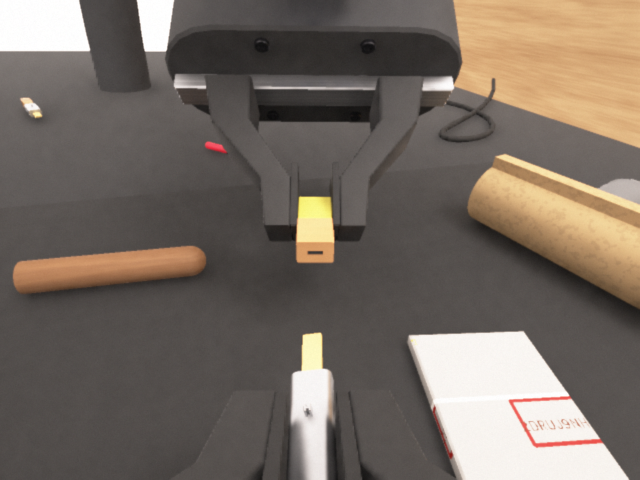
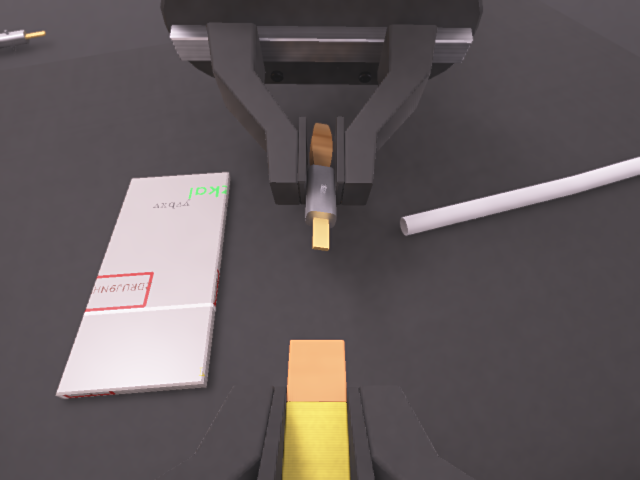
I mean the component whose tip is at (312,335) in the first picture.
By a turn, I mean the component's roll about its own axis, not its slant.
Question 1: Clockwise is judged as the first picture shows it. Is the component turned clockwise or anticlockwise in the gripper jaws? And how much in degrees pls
Anticlockwise, 10.2°
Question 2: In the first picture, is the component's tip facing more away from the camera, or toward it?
Away
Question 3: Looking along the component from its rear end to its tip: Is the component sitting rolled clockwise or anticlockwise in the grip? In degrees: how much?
Anticlockwise, 10.2°
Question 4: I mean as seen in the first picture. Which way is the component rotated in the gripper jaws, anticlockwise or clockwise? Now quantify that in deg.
Anticlockwise, 10.2°
